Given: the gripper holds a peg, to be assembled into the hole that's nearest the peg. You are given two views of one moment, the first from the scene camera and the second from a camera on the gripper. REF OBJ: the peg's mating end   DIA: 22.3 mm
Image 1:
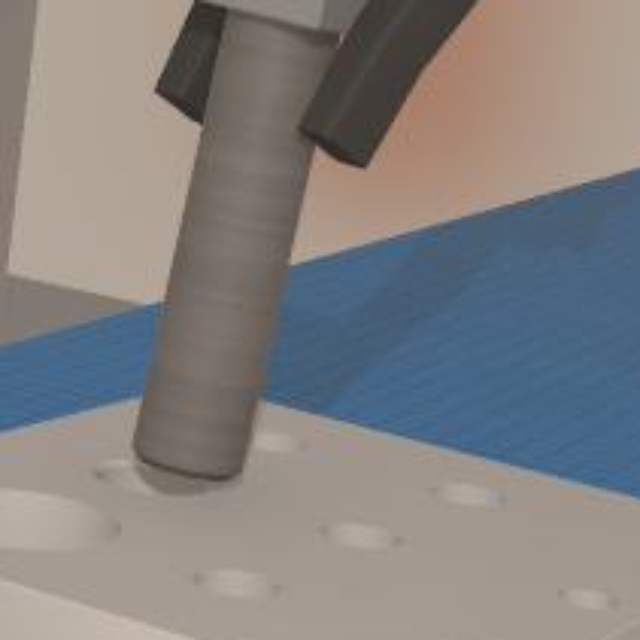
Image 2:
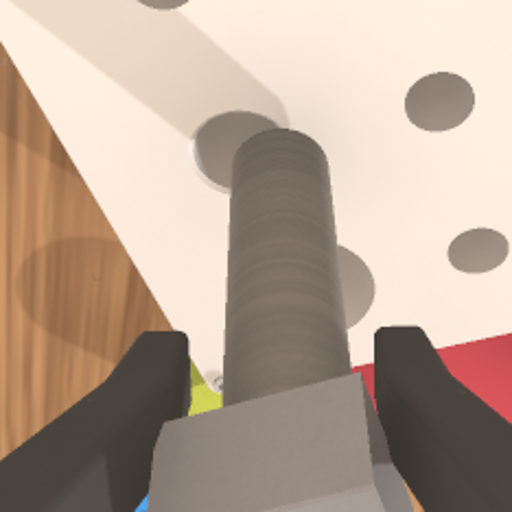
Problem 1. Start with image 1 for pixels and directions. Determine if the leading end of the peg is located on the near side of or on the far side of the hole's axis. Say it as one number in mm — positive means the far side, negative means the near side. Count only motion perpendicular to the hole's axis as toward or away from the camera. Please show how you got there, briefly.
Image 1: tip at (185, 467), hole at (152, 477)
Image 2: tip at (280, 167), hole at (241, 155)
Let g be the gap along the axis, d the offset away from image 1's camera, and s the offset to the right in image 1
s ≈ 6.0 mm
In image 1 it looks 2.8 mm out along the axis: 0.97 g + 0.26 d = 2.8
In image 2 it looks 9.1 mm across the axis (right is positive): -0.8 d + 0.6 s = 9.1
Solving: g = 4.7 mm, d = -6.9 mm
Answer: -6.9

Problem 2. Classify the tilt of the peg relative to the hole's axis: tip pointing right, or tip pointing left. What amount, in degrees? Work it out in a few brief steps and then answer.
Tip at (185, 467)
50 mm back along its center line: (240, 219)
If it were straight, that would be at (216, 216)
The difference has a component of 23.8 px right
At about 5.15 px/mm, that's 23.8 / 5.15 = 4.6 mm
Its rear end leans asin(4.6 / 50) = 5° that way, so its tip points left
Answer: 5° left

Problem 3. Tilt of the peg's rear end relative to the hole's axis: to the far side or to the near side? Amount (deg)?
3° to the far side

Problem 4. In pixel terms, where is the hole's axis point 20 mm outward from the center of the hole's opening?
(165, 379)

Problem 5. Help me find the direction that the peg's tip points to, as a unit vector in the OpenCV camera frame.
[-0.22, 0.97, 0.11]

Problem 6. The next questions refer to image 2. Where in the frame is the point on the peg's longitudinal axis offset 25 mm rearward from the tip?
(282, 229)

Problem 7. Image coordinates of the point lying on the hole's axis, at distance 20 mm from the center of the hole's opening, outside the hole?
(237, 209)

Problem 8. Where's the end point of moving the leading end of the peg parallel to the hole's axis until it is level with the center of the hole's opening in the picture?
(280, 155)

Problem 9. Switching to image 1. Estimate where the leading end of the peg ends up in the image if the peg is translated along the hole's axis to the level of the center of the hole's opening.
(182, 490)
